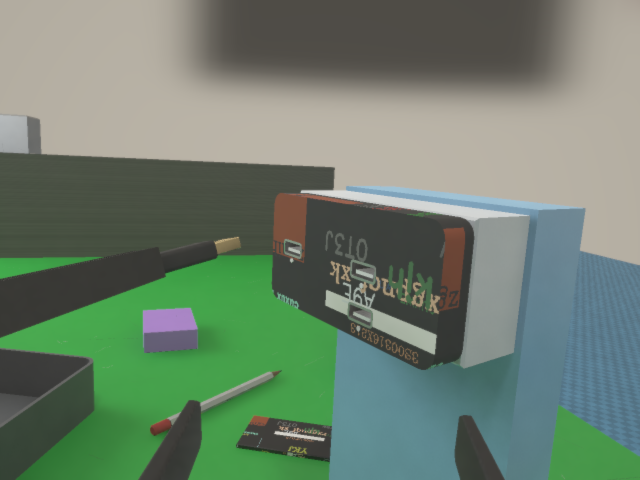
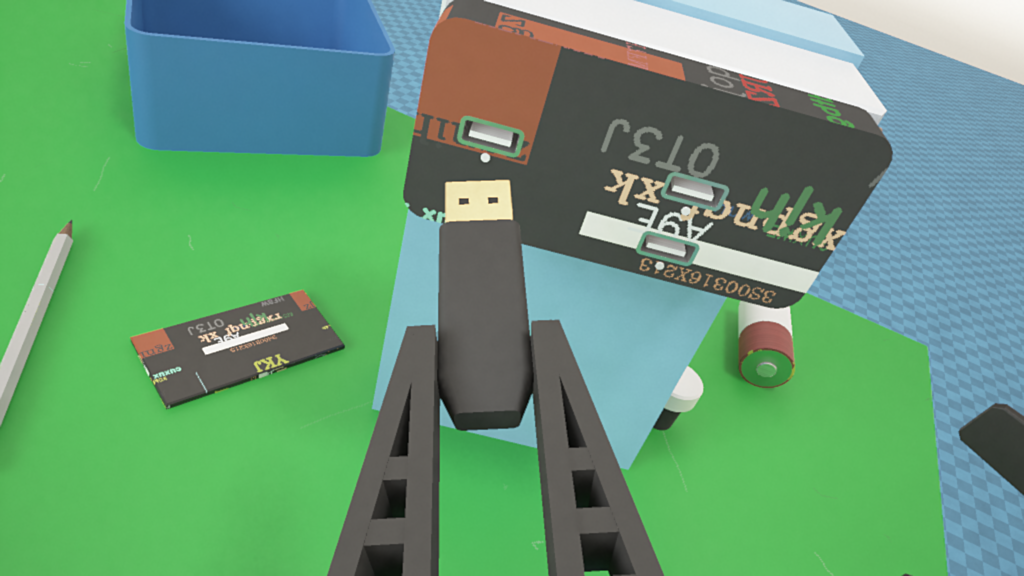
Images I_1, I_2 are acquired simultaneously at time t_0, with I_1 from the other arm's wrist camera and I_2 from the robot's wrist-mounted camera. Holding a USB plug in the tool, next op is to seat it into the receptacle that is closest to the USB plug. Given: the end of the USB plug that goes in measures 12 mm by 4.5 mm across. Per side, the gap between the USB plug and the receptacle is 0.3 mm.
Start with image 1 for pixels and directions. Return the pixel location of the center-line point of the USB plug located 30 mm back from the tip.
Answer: (166, 261)
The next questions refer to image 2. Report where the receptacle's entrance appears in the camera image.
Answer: (490, 136)
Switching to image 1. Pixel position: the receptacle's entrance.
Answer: (292, 248)
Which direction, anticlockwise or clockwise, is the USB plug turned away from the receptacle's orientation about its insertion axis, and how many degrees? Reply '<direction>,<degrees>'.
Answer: anticlockwise,13
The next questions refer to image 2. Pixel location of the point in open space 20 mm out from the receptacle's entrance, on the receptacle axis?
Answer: (478, 181)
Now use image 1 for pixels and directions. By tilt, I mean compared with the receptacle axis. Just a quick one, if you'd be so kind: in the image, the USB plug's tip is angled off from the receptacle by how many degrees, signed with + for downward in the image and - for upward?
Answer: -10°
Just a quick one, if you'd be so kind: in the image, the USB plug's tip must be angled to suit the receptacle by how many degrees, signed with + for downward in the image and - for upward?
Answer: +10°
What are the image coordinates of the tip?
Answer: (231, 243)
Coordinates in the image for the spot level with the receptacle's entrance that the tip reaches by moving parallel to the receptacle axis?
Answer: (293, 239)
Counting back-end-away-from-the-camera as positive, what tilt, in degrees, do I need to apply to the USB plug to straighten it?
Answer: 9 degrees
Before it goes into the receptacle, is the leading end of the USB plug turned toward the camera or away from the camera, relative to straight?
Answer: away
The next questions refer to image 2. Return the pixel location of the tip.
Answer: (478, 189)
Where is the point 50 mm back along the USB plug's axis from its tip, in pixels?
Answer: (487, 419)
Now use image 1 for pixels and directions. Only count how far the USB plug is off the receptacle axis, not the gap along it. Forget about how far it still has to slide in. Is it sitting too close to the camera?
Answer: Yes
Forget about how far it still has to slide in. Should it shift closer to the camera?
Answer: No
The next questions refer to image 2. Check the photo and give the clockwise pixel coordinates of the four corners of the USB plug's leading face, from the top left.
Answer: (445, 181), (509, 179), (509, 197), (446, 199)
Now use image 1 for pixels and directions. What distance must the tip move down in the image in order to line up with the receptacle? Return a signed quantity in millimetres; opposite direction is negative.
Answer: 4
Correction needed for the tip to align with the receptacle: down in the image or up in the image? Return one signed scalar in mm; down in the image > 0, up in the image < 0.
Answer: 4
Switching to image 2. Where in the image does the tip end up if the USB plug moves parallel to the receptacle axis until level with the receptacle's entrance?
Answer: (496, 120)
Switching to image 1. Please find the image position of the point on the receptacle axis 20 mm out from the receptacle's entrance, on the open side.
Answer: (253, 251)
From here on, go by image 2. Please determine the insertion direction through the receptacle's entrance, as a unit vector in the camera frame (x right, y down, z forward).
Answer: [0.10, -0.62, 0.78]
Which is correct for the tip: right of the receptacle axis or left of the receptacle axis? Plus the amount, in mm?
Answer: 0 mm
